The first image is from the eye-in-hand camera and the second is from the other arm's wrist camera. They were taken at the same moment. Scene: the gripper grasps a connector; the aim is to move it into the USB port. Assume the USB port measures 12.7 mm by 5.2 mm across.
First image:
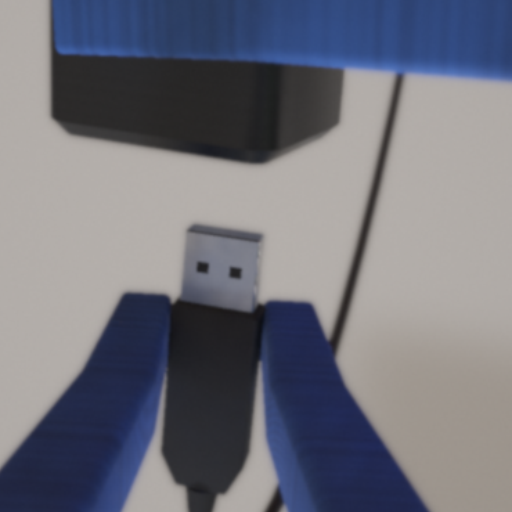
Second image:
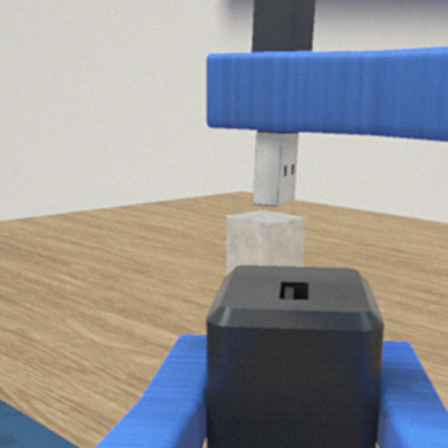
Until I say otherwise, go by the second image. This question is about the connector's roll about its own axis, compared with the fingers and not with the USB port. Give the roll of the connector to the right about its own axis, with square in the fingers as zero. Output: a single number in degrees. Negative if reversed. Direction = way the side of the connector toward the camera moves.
+12.8
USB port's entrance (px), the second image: [294, 290]
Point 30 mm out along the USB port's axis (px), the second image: [299, 117]
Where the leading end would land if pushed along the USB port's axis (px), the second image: [272, 289]
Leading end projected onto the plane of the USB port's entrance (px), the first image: [230, 133]
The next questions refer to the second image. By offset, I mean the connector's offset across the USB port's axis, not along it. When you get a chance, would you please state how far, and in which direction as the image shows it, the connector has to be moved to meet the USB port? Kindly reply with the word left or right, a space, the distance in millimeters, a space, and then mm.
right 3.9 mm
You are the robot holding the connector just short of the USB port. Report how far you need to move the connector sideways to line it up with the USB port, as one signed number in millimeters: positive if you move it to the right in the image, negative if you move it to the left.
+3.9 mm
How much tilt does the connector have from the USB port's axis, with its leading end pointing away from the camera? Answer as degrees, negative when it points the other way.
-1.1
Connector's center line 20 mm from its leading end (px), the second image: [281, 82]
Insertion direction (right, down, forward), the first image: [0.05, -0.95, -0.30]
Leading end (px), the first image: [225, 231]
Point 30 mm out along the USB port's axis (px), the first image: [209, 324]
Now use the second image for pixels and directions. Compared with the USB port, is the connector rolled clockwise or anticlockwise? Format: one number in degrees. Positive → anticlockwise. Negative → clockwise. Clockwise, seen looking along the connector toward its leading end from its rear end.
-12.8
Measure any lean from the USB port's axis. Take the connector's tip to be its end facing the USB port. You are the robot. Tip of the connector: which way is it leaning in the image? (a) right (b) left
b
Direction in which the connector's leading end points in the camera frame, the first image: [0.08, -0.96, -0.28]
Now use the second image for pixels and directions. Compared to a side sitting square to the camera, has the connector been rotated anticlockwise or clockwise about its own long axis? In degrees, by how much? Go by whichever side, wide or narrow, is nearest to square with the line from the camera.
14.5 deg clockwise
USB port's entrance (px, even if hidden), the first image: [219, 137]
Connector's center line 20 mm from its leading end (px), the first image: [214, 348]
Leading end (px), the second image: [274, 202]
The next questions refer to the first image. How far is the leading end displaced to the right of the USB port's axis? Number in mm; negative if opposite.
+1.7
